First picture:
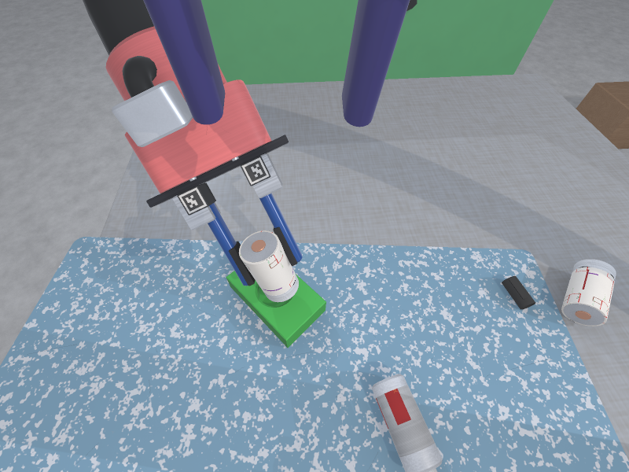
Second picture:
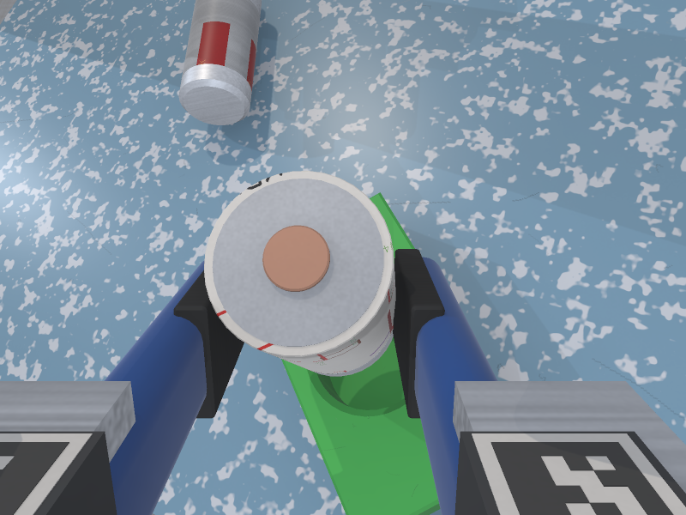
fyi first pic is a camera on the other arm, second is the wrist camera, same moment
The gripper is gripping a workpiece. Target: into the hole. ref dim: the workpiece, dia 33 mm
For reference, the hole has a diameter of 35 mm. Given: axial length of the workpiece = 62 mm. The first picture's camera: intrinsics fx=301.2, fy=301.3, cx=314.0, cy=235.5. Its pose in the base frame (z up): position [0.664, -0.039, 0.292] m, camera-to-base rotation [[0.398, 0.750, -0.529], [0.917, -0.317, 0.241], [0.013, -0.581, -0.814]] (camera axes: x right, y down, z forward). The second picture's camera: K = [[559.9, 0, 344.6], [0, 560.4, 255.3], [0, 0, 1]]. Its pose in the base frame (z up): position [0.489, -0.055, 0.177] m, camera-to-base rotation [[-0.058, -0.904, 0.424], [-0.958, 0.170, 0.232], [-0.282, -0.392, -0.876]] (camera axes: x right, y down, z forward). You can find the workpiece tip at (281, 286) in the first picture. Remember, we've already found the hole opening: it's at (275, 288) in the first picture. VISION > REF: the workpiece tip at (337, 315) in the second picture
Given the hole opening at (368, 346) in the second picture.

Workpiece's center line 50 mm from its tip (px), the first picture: (263, 254)
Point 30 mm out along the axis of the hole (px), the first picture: (272, 273)
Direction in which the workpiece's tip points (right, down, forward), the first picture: [0.21, 0.63, 0.74]
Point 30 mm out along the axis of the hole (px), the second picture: (338, 315)
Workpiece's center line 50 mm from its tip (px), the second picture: (307, 273)
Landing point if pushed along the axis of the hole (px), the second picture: (349, 328)
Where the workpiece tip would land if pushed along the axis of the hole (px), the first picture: (282, 292)
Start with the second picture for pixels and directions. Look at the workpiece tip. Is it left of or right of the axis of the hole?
Left
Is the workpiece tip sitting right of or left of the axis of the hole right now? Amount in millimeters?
Left, 5.7 mm
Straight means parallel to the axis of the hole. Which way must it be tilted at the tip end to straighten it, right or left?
right
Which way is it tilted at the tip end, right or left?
left
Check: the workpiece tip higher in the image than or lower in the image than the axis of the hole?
Higher
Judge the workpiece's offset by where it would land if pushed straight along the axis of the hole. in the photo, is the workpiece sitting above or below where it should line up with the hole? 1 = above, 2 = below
1
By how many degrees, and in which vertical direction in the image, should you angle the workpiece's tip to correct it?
9° down
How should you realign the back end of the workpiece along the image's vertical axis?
Tilt it up
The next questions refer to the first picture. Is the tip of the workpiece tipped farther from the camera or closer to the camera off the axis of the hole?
Closer
